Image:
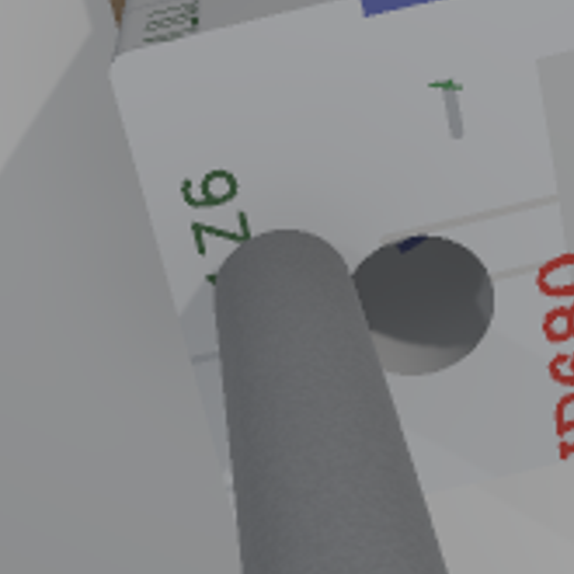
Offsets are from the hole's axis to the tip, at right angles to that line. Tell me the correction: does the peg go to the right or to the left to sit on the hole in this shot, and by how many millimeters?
To the right, 20.1 millimeters
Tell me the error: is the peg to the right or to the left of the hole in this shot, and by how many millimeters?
To the left, 20.1 millimeters
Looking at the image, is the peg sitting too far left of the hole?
Yes
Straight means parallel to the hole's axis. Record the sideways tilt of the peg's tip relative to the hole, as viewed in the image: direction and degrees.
Left, 3°
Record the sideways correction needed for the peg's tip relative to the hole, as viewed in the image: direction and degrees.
Right, 3°
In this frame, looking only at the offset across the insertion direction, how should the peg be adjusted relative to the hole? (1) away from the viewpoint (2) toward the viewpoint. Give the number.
1
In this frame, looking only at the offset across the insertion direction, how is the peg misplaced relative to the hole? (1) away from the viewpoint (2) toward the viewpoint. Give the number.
2
